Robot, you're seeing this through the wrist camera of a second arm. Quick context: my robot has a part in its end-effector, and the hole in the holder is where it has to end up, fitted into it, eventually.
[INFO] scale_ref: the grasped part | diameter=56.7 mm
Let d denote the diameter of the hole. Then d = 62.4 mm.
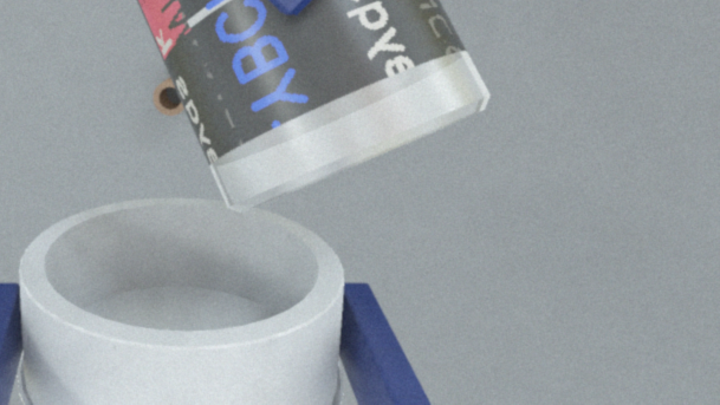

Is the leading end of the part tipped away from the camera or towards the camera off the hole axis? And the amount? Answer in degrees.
towards, 20.8°
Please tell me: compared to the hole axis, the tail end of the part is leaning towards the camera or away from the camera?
away
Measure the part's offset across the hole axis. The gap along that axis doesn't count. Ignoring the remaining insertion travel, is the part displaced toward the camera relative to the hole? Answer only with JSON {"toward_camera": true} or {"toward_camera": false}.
{"toward_camera": true}
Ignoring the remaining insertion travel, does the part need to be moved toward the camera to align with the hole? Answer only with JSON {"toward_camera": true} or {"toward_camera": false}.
{"toward_camera": false}
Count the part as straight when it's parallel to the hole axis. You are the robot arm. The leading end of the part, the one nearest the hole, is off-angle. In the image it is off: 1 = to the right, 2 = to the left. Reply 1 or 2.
1
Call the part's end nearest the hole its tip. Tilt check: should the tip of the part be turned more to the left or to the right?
left
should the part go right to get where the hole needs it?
no
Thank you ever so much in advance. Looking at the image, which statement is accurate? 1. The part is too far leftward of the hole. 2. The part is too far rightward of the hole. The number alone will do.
2
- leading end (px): (357, 162)
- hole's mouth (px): (180, 255)
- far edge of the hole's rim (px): (195, 205)
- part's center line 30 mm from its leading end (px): (295, 35)
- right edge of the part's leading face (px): (478, 111)
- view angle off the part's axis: 89.4°
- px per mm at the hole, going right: 4.3
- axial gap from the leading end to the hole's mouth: 26.0 mm
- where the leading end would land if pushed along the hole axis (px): (348, 277)
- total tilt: 33.4°
